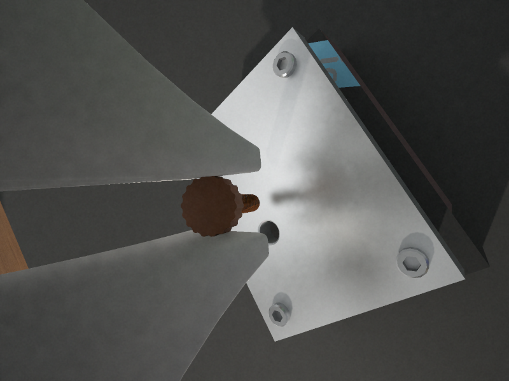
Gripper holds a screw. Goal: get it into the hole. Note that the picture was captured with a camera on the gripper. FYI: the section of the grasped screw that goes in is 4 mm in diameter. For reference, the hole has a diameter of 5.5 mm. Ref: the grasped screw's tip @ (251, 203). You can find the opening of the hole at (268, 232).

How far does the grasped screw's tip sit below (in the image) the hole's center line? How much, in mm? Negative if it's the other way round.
-7.6

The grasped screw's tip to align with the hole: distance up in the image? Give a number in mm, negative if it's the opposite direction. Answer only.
-7.6

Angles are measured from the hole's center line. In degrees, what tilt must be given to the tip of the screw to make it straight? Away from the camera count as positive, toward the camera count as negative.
-17.2°

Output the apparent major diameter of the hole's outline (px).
23

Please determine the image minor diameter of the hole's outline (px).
19

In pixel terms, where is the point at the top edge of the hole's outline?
(265, 221)

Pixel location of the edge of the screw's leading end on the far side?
(243, 205)

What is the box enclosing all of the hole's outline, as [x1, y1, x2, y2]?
[258, 221, 278, 243]

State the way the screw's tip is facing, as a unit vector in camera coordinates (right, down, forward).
[0.32, 0.02, 0.95]

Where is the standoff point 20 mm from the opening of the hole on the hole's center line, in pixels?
(209, 254)

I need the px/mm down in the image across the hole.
4.2

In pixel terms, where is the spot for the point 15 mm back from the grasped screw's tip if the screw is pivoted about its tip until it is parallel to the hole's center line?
(203, 212)

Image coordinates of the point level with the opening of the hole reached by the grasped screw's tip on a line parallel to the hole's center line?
(263, 200)
